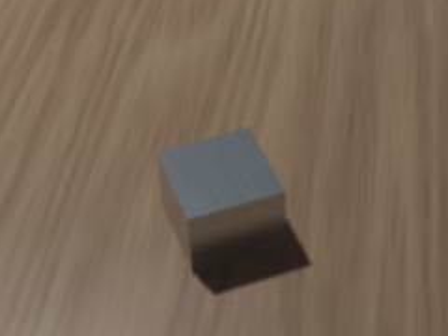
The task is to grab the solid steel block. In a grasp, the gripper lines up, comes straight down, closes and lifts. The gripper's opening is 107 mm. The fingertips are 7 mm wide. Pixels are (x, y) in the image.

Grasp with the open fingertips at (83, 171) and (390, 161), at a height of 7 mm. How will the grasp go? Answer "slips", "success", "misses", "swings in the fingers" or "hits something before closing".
slips
